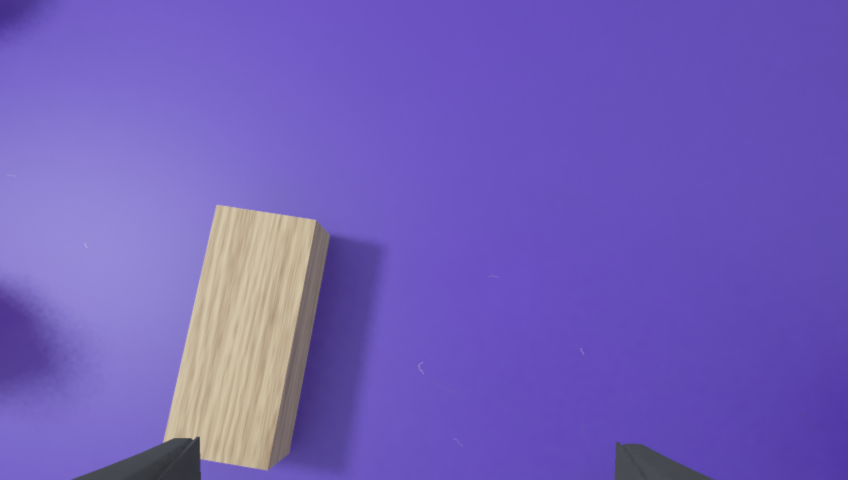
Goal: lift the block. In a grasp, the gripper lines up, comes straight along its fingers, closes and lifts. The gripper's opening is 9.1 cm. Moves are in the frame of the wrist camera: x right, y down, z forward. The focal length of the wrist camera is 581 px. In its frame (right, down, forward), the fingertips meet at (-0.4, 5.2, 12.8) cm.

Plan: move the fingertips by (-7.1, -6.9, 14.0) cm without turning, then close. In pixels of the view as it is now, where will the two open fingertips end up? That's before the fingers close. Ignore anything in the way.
(162, 200) and (359, 202)

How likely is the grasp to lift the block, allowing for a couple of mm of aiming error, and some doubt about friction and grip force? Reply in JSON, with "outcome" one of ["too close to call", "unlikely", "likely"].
{"outcome": "too close to call"}
